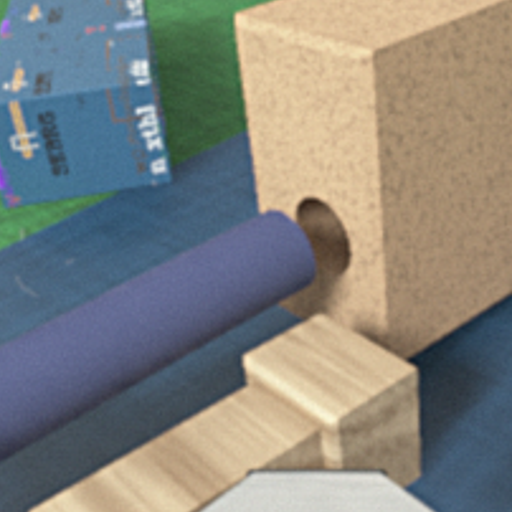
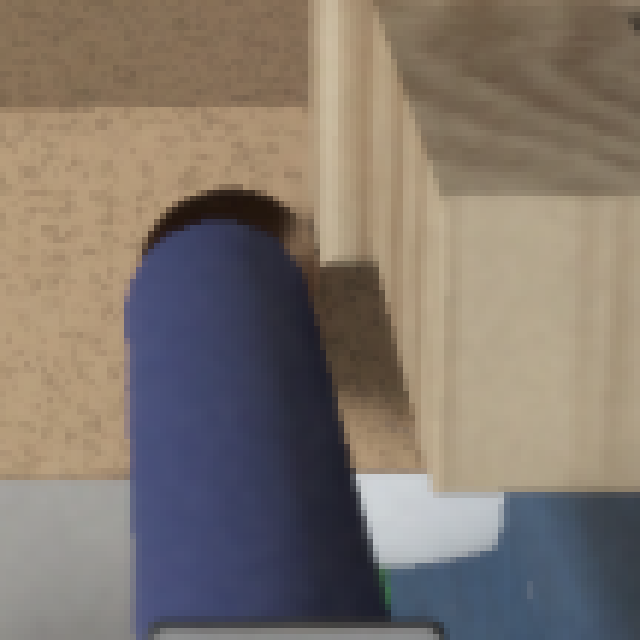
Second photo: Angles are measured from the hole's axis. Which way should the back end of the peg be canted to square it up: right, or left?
It should be canted left.
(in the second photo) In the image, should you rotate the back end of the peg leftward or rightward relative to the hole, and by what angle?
Leftward, 2.5°
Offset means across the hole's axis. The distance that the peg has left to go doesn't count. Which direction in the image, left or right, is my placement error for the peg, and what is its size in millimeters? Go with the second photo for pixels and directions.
Left, 1.2 mm
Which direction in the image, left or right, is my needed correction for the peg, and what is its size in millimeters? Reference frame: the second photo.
Right, 1.2 mm
